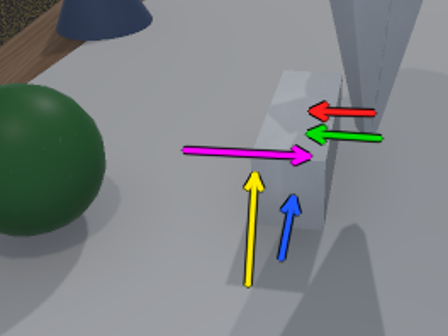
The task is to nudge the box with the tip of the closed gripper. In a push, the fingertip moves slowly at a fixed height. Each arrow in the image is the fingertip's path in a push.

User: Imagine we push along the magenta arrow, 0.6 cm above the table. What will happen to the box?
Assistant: It slides, and turns clockwise by about 30° (seen from above).
